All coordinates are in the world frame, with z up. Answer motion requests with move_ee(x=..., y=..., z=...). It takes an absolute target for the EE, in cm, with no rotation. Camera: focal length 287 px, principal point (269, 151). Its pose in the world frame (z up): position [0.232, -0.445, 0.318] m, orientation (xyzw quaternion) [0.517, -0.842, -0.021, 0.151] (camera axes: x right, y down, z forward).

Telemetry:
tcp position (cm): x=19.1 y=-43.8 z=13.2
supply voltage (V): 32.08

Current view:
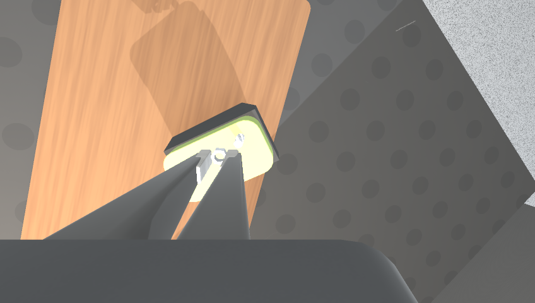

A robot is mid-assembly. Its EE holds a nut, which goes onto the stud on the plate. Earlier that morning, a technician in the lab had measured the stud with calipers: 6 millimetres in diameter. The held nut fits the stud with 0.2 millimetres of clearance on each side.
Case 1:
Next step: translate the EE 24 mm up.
move_ee(x=19.1, y=-43.8, z=15.6)
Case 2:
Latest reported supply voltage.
32.08 V
